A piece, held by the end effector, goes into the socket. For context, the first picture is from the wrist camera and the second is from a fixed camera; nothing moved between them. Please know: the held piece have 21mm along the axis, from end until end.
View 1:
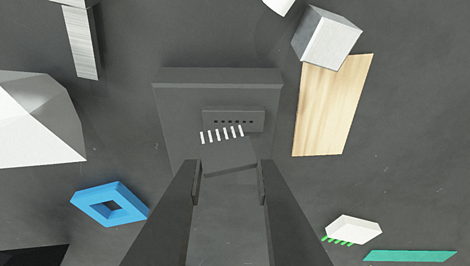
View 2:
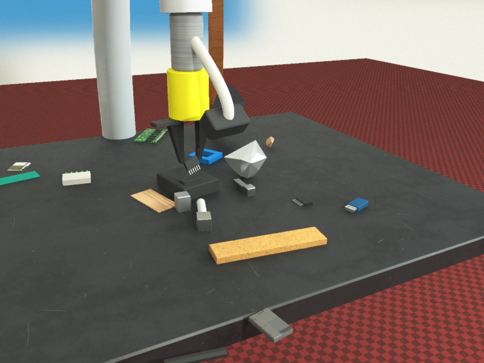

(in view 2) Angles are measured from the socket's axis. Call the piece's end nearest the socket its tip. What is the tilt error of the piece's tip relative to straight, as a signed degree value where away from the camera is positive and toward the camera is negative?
-6.3°
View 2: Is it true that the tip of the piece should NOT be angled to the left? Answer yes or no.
no
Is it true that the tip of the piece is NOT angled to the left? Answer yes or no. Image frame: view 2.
yes
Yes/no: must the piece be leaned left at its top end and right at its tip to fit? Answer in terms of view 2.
no
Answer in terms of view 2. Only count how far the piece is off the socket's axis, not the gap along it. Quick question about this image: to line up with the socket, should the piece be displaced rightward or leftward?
It should be displaced leftward.
